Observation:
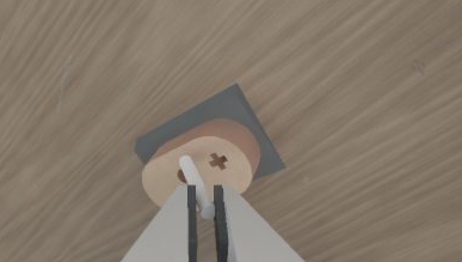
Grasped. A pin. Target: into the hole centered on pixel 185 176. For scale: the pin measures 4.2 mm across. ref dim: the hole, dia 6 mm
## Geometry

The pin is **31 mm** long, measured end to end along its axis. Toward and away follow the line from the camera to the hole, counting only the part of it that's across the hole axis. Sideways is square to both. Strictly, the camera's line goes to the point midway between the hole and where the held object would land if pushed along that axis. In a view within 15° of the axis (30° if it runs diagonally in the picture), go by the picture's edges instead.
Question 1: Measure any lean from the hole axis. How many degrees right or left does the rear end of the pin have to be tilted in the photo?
24° left.

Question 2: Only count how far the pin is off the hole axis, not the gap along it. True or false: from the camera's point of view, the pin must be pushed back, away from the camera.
True

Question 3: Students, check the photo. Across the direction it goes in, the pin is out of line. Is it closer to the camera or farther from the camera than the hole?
Closer

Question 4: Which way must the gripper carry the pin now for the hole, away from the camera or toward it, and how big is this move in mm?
Away from the camera, 6.8 mm.

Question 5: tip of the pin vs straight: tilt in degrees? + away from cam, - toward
+25°
